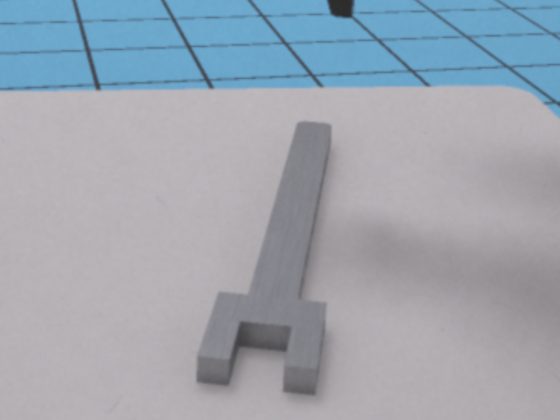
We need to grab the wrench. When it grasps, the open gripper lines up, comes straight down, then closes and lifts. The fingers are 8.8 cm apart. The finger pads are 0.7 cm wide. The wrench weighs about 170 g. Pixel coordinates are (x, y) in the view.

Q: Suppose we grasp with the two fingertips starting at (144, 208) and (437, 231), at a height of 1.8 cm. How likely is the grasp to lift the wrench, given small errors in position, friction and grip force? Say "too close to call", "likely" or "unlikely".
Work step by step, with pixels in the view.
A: Way in: clear.
Between the pads: nothing. They close 1.0 cm short of it.
Answer: unlikely
